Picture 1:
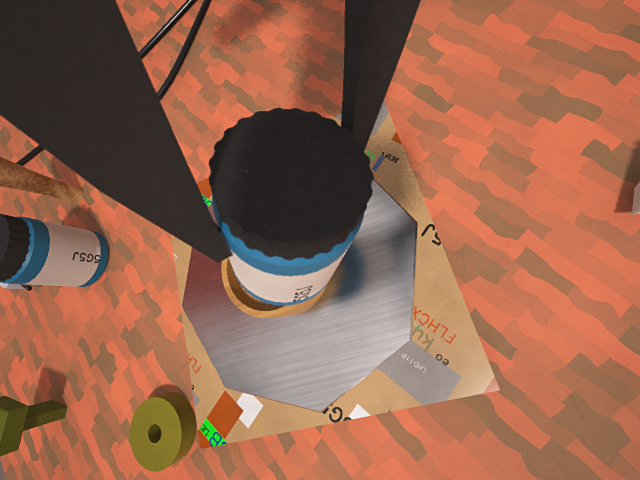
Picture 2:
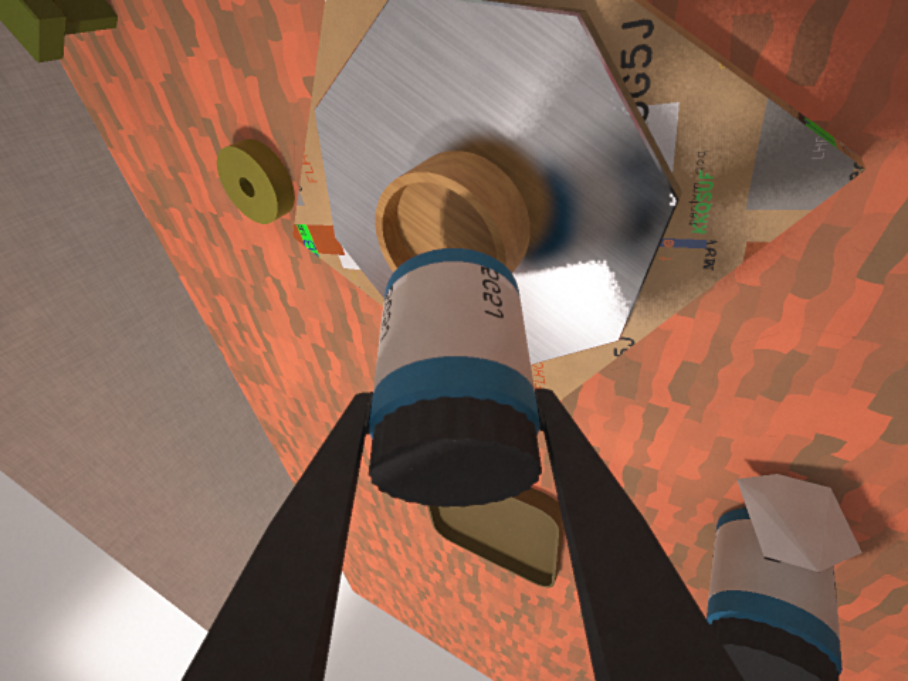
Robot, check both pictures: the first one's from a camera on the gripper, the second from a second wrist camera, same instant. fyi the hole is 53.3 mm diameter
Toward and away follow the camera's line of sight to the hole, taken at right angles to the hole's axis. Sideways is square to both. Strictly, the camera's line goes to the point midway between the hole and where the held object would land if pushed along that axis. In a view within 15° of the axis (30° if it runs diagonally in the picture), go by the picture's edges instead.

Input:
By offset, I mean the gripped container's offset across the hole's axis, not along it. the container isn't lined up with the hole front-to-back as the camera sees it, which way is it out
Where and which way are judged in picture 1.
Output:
forward, toward the camera
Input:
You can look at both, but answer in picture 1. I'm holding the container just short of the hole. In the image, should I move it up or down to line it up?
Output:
down
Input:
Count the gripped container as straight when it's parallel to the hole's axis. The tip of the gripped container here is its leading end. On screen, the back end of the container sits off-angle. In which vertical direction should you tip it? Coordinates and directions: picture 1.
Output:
Down
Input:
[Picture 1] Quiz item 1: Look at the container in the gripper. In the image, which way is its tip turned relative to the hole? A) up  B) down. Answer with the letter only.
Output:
B
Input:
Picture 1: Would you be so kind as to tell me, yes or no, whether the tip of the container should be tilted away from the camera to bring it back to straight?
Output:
No
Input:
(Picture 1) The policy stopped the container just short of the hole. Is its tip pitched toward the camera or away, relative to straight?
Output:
Its tip is pitched away from the camera.
